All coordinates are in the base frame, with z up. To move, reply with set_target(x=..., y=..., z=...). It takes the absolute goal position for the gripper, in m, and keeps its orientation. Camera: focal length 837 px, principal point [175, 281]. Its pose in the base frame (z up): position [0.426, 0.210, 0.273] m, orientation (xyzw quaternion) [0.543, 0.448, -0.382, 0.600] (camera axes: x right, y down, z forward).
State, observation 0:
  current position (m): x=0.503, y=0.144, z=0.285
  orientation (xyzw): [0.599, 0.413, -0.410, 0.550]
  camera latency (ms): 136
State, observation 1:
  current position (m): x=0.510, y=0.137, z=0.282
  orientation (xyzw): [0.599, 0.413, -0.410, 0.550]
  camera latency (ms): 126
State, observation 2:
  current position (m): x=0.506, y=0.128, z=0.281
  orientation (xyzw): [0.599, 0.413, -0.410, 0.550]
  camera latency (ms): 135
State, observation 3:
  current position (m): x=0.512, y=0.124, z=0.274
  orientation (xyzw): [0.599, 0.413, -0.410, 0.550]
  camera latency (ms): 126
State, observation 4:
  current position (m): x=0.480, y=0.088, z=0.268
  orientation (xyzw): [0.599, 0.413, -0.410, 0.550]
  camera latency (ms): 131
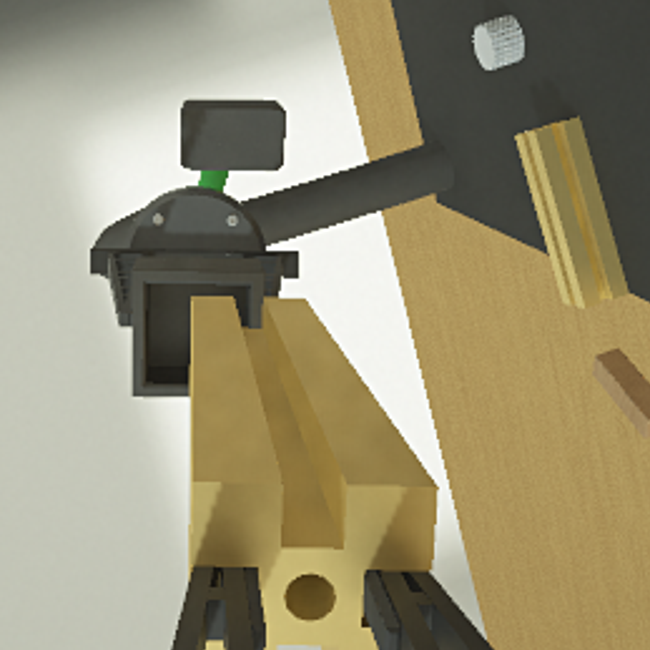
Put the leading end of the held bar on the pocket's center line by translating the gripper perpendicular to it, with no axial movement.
set_target(x=0.477, y=0.087, z=0.281)
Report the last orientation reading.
[0.599, 0.413, -0.410, 0.550]
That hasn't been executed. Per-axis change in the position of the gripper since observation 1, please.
x=-0.030, y=-0.049, z=-0.014
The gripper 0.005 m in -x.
set_target(x=0.475, y=0.088, z=0.268)
